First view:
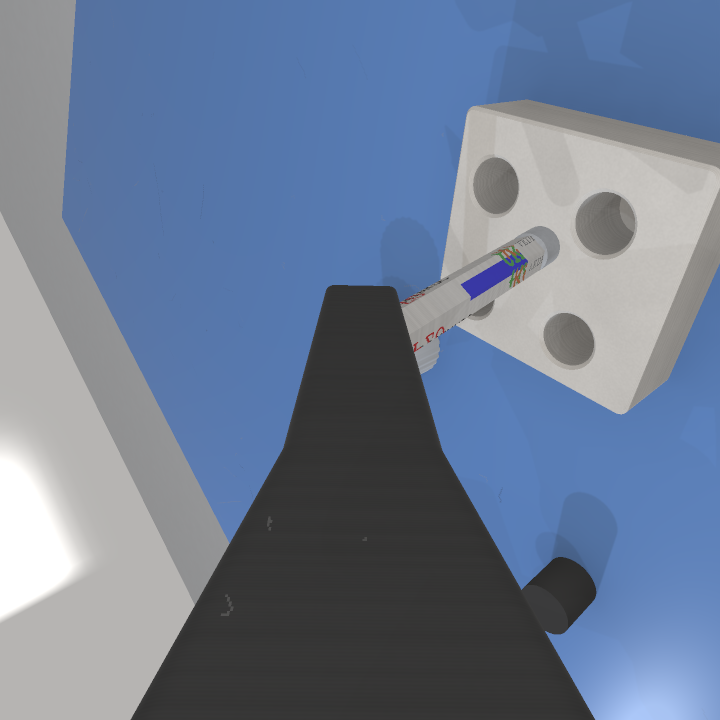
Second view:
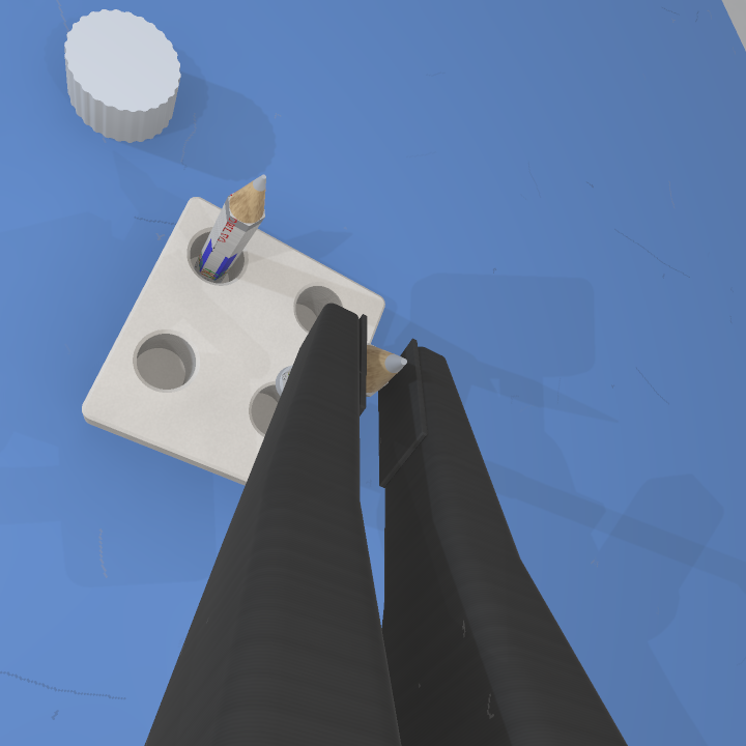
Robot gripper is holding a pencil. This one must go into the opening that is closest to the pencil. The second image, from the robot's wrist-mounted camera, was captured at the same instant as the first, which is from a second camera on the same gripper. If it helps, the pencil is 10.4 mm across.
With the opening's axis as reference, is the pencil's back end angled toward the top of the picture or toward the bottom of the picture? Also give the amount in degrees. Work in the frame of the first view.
down, 5.8°

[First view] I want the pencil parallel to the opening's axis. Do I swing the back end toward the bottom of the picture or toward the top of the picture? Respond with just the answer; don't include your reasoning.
up

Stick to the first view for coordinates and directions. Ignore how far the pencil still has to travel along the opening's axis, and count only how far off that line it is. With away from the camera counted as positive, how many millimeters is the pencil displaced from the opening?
6 mm

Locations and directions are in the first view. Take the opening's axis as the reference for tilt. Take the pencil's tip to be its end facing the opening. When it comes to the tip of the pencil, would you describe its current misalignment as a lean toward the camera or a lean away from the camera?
Away

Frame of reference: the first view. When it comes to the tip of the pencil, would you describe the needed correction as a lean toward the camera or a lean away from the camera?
Toward
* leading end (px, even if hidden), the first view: [542, 244]
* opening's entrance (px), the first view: [602, 224]
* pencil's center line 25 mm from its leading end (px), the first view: [492, 275]
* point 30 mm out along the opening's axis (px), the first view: [539, 248]
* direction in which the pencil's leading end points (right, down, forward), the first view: [0.67, -0.41, 0.61]
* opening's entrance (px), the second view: [278, 410]
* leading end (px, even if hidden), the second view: [292, 383]
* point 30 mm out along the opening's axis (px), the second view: [307, 402]
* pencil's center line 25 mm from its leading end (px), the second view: [312, 379]
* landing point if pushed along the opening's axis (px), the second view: [275, 390]
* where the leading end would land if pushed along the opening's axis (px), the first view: [580, 230]
